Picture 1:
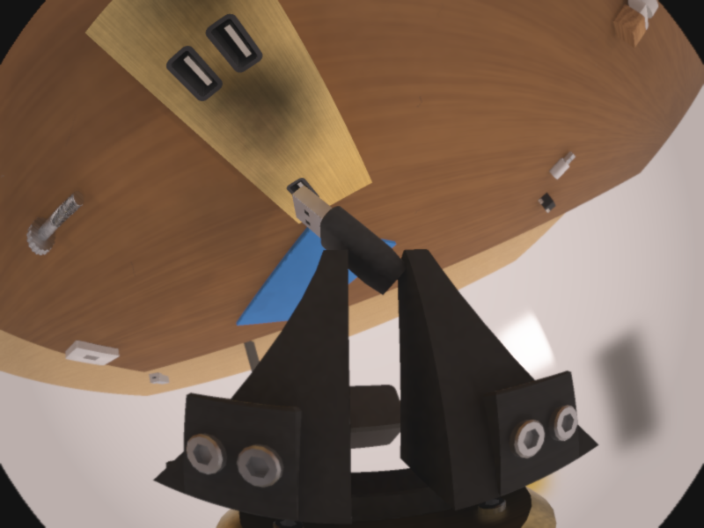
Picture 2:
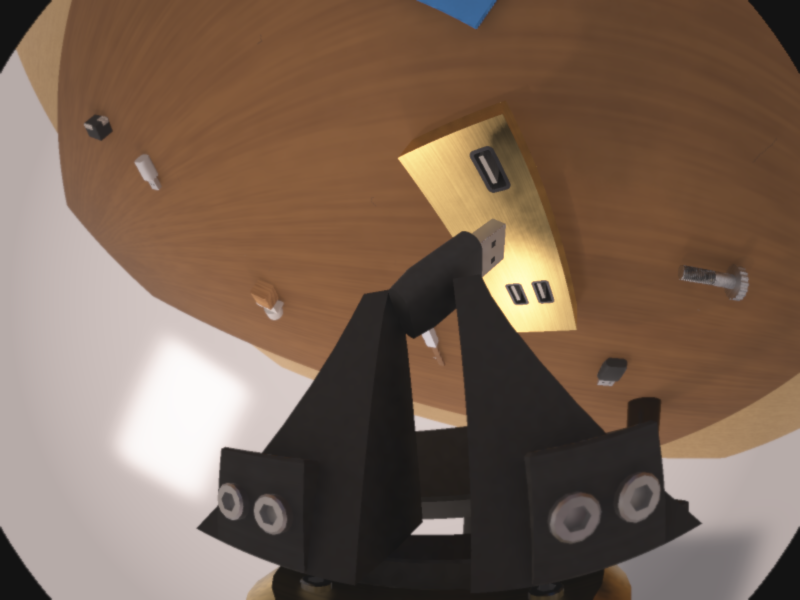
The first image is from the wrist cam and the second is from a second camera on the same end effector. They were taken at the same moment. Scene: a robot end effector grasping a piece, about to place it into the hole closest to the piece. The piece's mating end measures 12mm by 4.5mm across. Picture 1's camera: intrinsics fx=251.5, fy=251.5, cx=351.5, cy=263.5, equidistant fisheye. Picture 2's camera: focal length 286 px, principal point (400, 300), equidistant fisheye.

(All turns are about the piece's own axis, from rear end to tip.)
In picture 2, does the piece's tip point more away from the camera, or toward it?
Away
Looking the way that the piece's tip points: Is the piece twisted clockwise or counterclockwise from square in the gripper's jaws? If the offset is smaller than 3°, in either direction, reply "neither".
Clockwise
